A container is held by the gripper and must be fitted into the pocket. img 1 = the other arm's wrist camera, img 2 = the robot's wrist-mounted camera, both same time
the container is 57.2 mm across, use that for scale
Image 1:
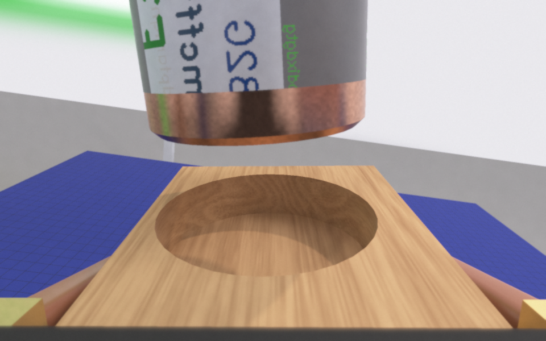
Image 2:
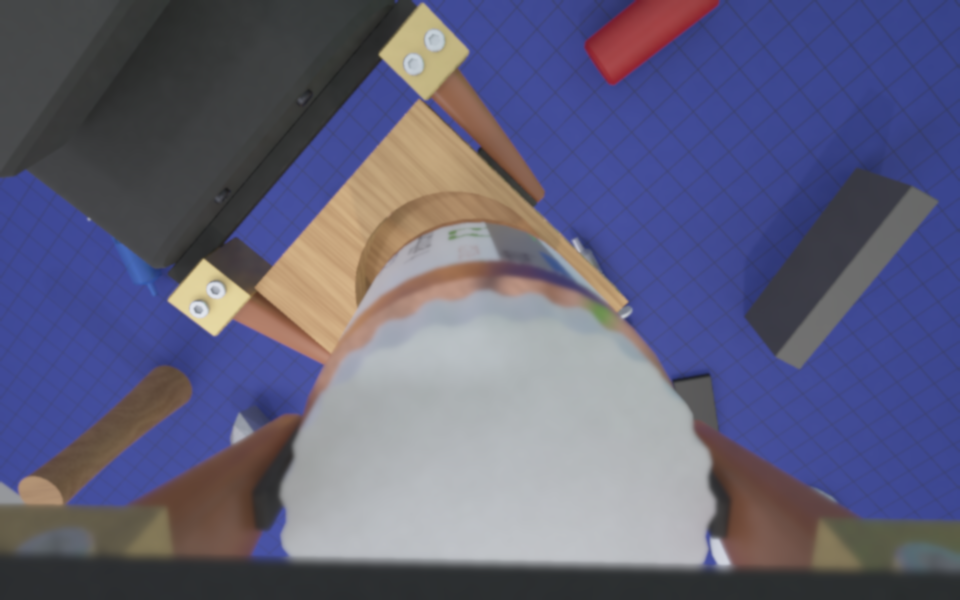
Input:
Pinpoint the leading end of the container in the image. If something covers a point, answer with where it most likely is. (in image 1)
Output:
[258, 124]
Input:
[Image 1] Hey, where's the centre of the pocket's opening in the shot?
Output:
[266, 210]
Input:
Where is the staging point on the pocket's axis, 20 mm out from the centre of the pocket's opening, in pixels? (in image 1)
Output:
[265, 140]
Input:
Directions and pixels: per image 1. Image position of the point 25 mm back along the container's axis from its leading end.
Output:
[252, 27]
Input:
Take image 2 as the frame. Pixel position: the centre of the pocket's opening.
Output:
[454, 292]
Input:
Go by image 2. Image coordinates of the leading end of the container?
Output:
[475, 327]
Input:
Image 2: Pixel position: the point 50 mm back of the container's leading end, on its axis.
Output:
[485, 406]
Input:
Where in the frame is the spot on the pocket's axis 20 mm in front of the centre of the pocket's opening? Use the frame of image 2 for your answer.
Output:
[450, 310]
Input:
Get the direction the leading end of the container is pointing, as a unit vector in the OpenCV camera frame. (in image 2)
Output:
[-0.04, -0.24, 0.97]
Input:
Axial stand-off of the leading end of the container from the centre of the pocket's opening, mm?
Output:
22.7 mm
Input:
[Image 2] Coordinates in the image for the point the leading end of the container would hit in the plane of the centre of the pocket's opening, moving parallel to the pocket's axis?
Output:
[478, 304]
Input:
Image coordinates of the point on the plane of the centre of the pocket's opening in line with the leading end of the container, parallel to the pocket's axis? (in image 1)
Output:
[260, 199]
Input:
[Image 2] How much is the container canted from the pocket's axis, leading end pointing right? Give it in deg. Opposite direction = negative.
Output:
-4
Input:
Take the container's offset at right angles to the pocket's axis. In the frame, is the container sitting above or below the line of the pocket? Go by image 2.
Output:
Below
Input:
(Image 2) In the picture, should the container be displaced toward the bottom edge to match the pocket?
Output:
No
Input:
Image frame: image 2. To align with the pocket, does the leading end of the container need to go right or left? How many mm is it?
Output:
left, 6.9 mm
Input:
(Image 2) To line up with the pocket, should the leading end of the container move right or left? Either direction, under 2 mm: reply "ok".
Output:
left
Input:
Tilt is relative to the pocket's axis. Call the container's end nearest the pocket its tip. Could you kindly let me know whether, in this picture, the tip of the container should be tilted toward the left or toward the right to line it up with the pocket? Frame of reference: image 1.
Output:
The tip should be tilted toward the left.
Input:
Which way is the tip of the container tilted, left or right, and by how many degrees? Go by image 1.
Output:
Right, 3 degrees
